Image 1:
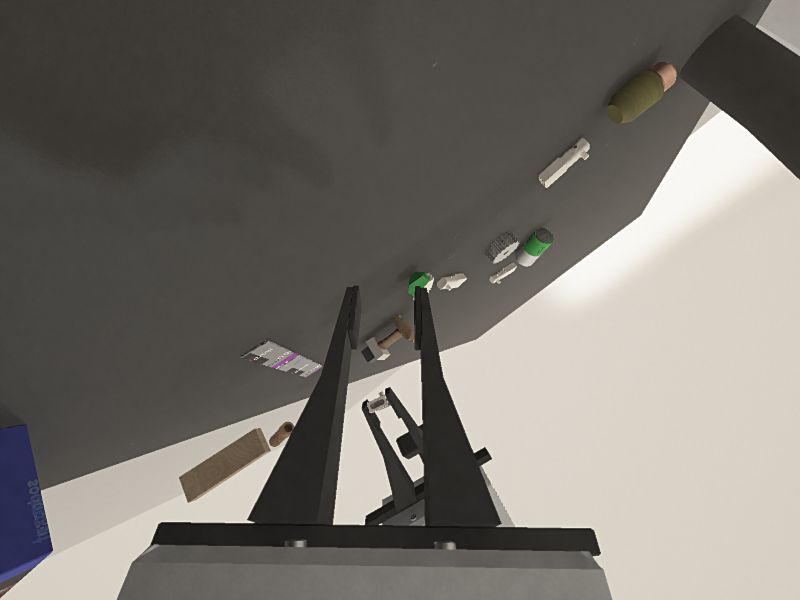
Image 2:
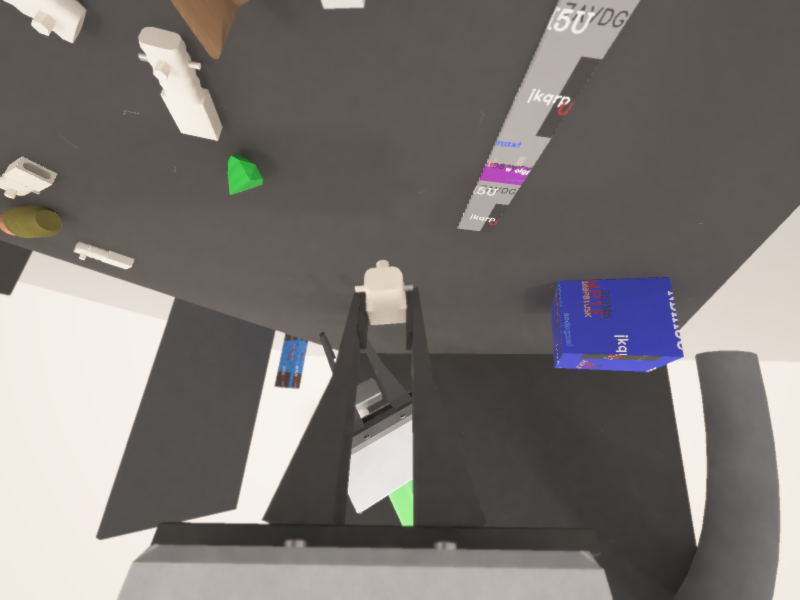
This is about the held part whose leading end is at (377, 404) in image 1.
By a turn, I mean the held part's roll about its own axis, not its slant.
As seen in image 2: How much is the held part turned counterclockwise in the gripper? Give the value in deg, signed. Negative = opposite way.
5
